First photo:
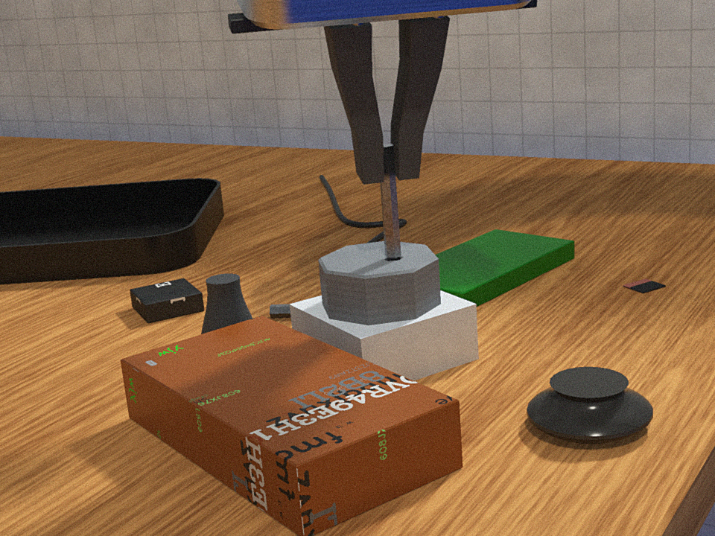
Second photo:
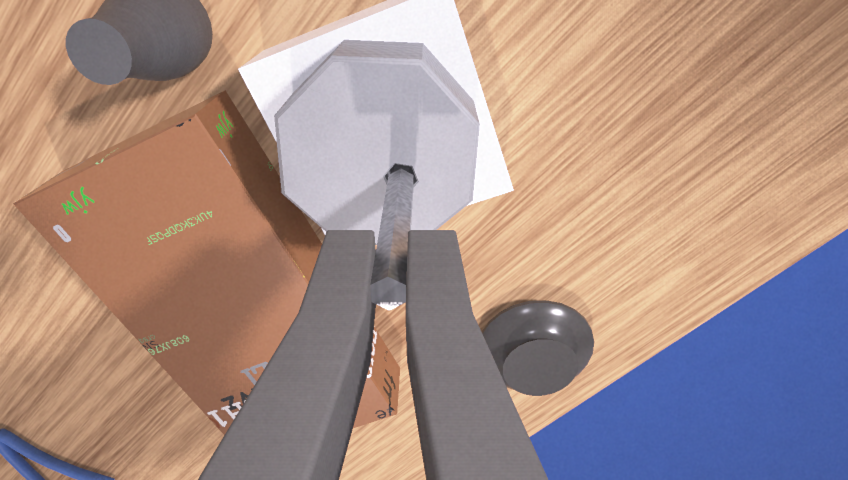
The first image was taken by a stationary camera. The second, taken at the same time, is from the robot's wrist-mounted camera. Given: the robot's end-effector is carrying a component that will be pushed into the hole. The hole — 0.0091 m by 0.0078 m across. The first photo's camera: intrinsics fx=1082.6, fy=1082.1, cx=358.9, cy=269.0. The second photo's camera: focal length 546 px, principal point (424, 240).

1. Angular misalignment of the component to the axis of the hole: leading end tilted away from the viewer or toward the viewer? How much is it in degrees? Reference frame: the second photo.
0 degrees
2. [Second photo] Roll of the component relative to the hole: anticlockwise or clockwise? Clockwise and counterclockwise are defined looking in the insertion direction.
Clockwise
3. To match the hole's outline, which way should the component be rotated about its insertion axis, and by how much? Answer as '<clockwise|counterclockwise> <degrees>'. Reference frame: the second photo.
counterclockwise 20
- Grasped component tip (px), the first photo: (393, 255)
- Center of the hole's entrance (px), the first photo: (392, 258)
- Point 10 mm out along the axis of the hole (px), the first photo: (391, 237)
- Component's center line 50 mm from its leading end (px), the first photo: (385, 151)
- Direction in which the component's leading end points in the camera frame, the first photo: [0.08, 0.95, 0.30]
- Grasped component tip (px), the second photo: (401, 181)
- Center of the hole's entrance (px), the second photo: (400, 178)
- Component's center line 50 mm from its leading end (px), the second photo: (389, 285)
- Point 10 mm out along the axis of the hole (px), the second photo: (399, 194)
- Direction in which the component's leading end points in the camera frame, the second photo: [0.01, -0.50, 0.87]
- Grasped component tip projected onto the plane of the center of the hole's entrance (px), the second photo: (401, 179)
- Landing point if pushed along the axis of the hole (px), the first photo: (393, 258)
